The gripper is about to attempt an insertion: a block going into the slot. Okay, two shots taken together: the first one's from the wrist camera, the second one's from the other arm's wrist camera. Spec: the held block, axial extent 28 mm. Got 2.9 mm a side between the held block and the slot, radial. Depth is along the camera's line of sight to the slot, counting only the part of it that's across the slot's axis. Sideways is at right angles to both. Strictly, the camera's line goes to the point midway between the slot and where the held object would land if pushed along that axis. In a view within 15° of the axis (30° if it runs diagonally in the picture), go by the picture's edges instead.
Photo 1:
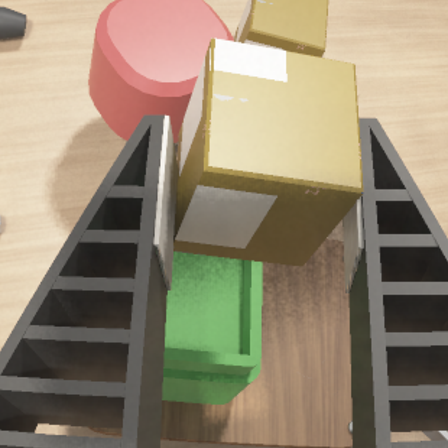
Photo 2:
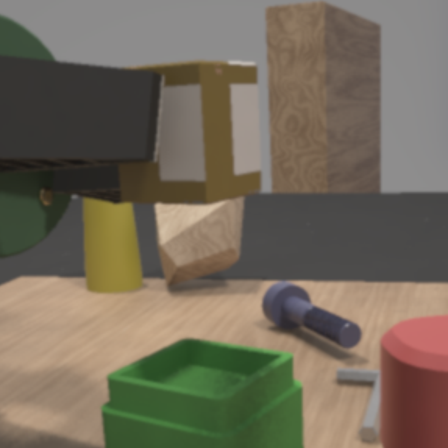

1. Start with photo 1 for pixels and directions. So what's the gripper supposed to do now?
It's lined up and straight, so push it straight in.
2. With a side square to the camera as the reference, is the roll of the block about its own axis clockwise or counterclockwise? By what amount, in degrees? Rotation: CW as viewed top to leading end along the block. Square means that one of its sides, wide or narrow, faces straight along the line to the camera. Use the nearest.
Counterclockwise, 23 degrees
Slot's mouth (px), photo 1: (187, 286)
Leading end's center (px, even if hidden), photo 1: (238, 200)
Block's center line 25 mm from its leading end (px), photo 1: (280, 121)
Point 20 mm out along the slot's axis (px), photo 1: (206, 250)
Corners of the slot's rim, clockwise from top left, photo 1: (128, 219), (252, 235), (249, 355), (117, 342)
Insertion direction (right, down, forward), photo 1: [-0.27, 0.46, 0.85]
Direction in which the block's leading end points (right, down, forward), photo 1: [-0.26, 0.46, 0.85]
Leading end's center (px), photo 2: (193, 197)
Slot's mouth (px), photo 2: (202, 365)
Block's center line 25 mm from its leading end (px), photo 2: (186, 79)
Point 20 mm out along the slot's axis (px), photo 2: (197, 281)
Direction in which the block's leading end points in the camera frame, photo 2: [0.05, 0.97, 0.24]
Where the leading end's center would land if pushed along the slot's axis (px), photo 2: (203, 367)
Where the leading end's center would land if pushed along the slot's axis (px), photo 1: (194, 281)
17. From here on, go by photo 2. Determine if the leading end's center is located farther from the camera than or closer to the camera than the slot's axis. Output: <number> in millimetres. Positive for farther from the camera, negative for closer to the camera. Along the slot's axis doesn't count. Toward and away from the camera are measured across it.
-2.0
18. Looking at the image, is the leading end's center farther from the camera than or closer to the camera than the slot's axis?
Closer
